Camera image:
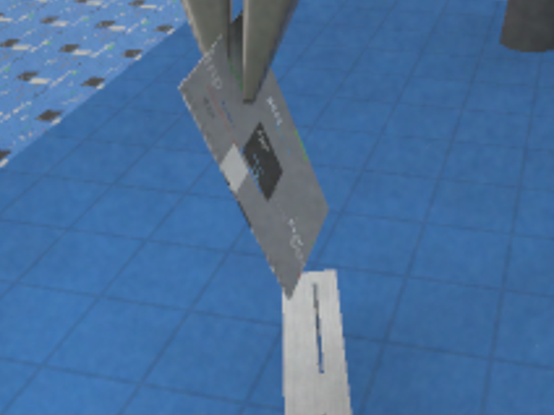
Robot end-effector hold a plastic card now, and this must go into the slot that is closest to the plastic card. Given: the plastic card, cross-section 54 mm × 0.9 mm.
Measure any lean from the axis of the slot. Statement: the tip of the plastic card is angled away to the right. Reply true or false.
true

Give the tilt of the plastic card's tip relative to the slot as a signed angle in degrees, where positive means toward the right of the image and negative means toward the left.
+15°

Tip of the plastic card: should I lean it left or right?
Left.

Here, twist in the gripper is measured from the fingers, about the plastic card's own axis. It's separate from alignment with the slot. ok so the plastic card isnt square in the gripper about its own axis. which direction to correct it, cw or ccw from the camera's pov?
ccw

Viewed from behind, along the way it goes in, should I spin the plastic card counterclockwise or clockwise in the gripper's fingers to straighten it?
counterclockwise

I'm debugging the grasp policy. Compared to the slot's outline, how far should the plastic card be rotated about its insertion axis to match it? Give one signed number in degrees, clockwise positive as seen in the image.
-20°

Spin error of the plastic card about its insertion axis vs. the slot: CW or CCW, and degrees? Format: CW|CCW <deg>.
CW 20

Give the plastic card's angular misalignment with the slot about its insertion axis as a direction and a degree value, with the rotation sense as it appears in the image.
clockwise 20 deg

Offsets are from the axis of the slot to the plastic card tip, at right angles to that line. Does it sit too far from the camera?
Yes.
